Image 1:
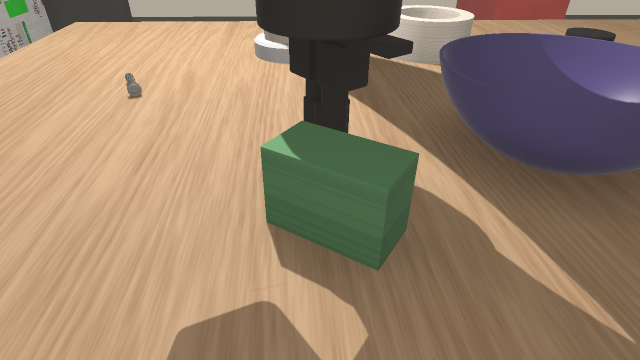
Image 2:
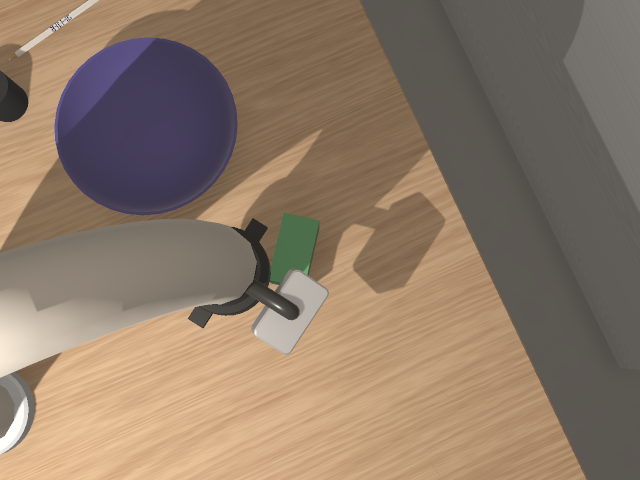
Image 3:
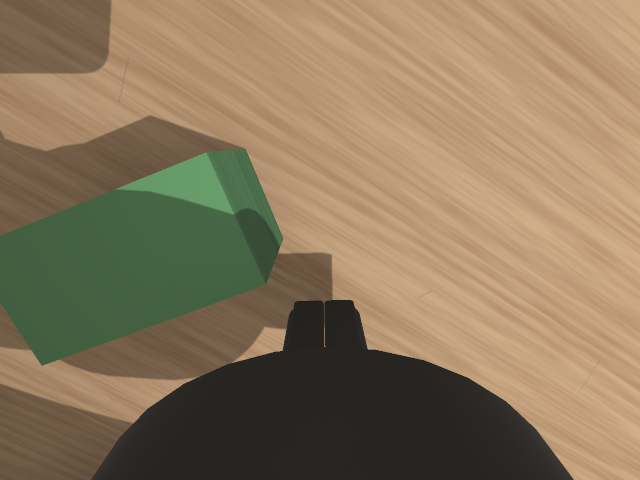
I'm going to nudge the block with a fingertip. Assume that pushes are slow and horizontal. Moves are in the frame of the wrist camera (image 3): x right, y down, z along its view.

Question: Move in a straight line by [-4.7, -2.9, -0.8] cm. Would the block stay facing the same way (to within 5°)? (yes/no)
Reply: no

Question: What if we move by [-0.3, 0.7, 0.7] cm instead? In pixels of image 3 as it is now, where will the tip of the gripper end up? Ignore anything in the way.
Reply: [316, 340]

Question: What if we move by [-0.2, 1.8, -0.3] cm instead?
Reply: [320, 377]
